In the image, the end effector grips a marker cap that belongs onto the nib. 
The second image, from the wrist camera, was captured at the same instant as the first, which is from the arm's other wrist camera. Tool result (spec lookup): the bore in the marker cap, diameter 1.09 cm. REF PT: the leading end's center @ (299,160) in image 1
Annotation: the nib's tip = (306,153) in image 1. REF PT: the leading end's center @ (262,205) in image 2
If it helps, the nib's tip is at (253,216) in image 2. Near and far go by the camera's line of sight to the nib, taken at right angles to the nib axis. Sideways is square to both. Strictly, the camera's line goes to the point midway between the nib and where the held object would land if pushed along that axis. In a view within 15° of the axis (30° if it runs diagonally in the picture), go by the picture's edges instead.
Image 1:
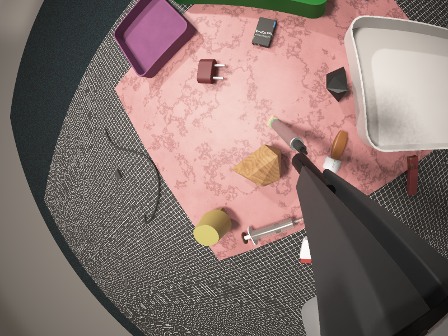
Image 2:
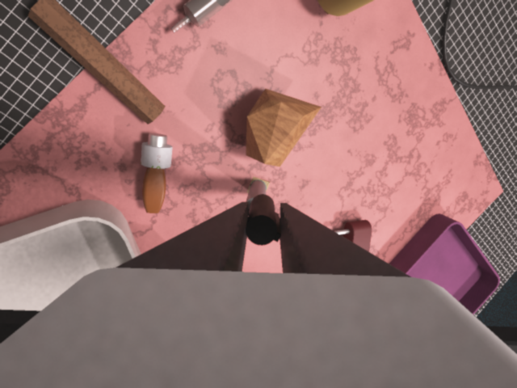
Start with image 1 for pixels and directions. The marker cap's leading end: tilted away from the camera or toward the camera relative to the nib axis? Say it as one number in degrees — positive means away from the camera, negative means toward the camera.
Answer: 0
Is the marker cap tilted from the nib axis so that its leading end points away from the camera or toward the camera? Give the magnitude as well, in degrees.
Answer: 0°
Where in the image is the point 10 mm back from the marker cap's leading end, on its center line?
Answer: (303,165)
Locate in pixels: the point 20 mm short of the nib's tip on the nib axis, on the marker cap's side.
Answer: (315,163)
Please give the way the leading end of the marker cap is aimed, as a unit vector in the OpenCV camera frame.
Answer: [-0.02, -0.42, 0.91]
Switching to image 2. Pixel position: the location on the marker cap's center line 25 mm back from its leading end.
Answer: (262,215)
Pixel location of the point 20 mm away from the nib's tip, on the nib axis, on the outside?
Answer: (252,225)
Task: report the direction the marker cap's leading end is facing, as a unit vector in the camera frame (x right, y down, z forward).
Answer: [0.02, -0.18, 0.98]
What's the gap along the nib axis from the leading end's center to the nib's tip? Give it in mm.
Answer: 0.6 mm
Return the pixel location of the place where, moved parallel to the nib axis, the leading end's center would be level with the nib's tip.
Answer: (262,205)
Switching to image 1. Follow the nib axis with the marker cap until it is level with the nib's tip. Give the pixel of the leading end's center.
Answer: (299,160)
